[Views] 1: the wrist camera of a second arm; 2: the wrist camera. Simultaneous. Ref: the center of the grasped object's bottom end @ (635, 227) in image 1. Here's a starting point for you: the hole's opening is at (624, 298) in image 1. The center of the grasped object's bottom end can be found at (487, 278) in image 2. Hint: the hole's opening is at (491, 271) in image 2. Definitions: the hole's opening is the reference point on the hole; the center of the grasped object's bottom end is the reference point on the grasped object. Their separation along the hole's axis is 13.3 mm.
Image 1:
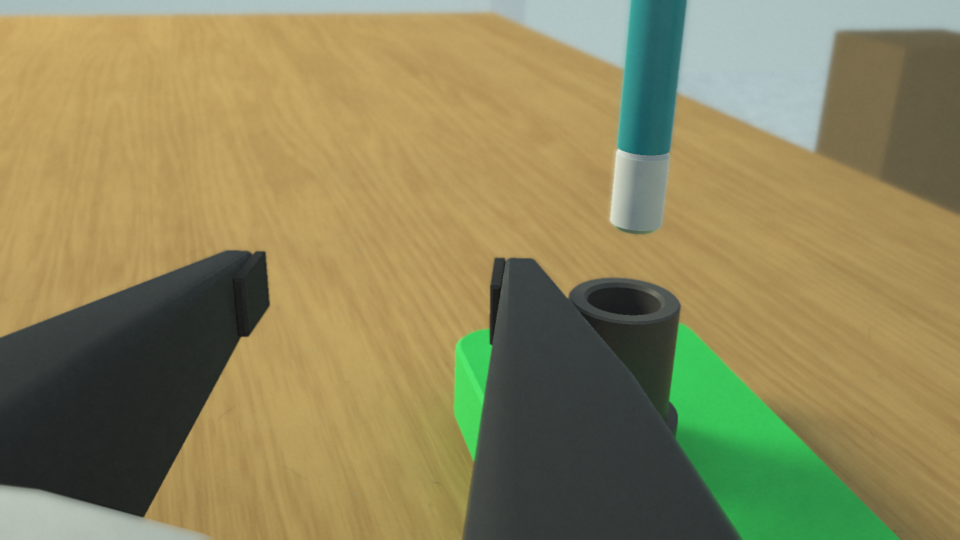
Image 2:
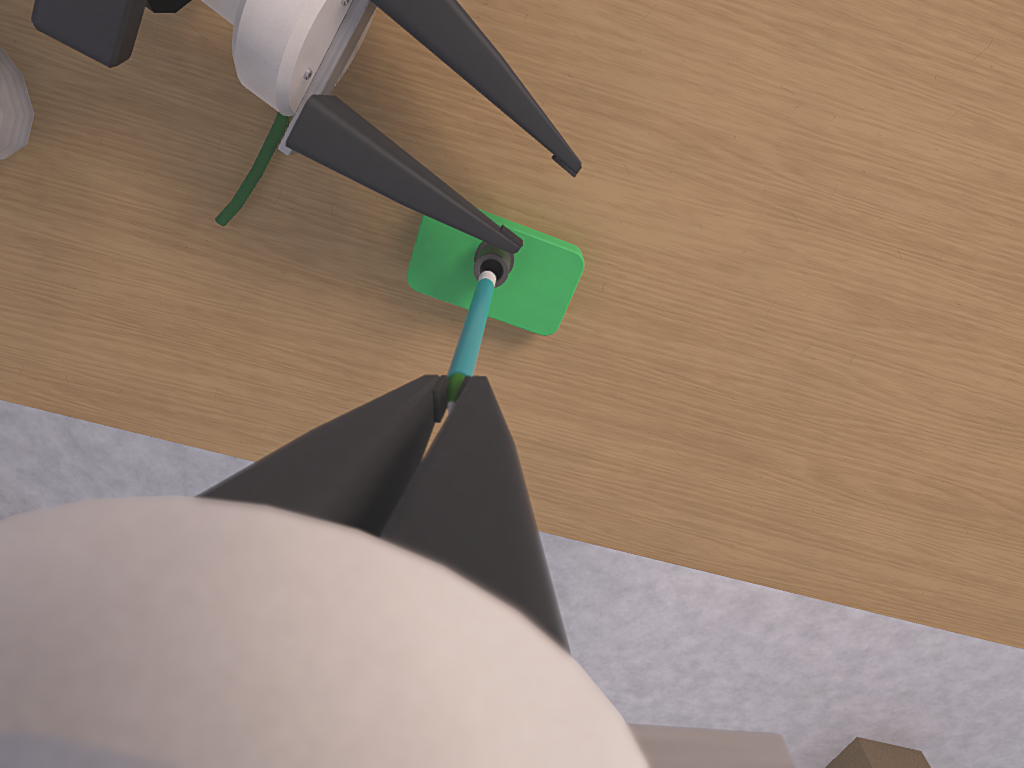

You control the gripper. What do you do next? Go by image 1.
It's lined up and straight, so push it straight in.
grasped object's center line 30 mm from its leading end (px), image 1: (653, 47)
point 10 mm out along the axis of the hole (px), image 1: (629, 244)
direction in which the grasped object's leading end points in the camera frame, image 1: [-0.04, 0.92, 0.38]
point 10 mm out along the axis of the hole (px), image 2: (489, 276)
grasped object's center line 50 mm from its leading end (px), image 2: (478, 311)
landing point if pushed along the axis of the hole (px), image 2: (489, 271)
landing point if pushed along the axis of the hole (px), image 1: (628, 299)
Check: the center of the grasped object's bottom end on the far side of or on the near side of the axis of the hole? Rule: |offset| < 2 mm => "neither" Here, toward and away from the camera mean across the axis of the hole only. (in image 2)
neither
